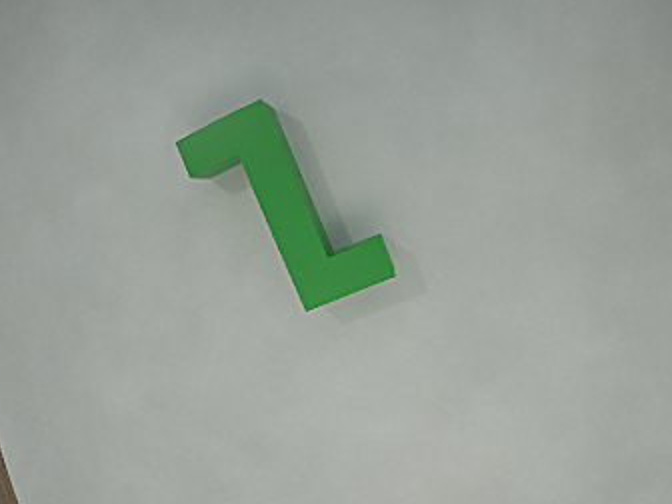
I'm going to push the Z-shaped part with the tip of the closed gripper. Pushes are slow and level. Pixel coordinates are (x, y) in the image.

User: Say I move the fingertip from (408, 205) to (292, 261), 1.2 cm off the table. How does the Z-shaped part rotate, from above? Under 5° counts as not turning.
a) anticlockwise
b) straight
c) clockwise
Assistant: c
